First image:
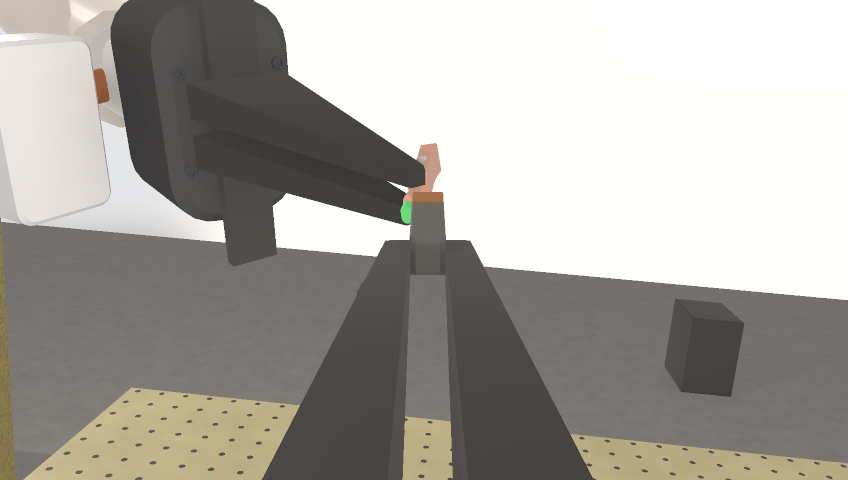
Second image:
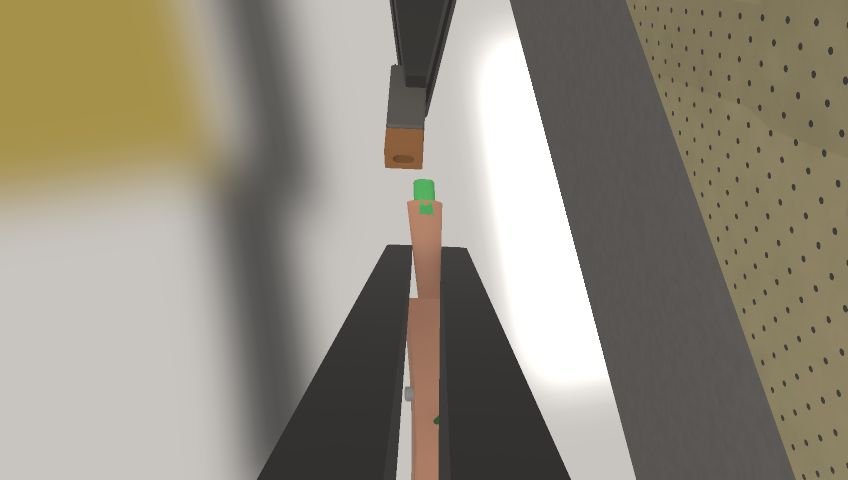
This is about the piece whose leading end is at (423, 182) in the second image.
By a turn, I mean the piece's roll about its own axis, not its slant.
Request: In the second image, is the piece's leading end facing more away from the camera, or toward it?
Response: Away
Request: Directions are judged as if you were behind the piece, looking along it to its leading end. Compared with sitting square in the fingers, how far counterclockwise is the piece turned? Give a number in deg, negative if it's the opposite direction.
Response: -10
